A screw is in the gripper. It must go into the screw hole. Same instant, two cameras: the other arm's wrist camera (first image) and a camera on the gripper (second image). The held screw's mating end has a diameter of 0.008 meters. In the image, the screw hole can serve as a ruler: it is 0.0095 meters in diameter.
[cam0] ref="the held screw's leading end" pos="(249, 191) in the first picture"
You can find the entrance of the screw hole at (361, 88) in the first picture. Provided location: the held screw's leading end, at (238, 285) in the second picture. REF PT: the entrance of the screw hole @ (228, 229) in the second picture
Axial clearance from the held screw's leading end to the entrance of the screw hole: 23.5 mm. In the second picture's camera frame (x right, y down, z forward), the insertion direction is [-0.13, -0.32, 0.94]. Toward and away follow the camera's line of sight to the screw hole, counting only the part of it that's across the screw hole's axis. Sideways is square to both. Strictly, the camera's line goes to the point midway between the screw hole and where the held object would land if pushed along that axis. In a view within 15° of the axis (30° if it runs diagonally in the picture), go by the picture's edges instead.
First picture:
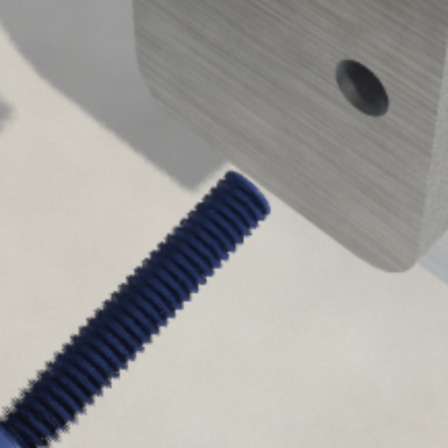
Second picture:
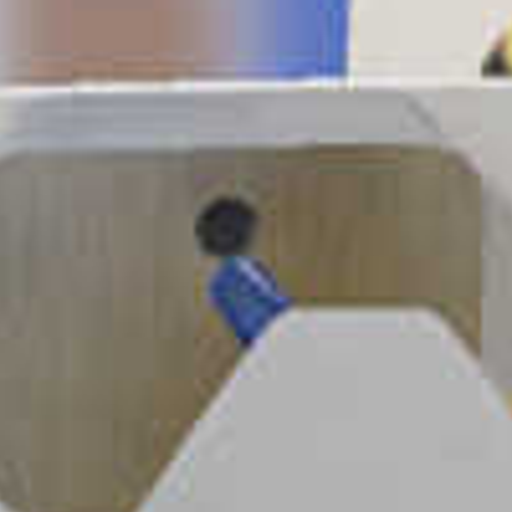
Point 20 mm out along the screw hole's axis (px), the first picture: (267, 172)
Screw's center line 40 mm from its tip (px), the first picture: (24, 432)
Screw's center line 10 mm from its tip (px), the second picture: (258, 313)
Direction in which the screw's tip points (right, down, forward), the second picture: [-0.32, -0.32, 0.89]
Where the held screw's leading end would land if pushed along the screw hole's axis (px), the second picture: (231, 229)
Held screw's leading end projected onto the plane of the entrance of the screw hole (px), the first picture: (361, 90)

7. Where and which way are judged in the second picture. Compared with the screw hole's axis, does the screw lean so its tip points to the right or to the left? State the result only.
Left

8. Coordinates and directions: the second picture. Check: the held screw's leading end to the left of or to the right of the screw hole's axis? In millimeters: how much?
Right, 0.5 mm
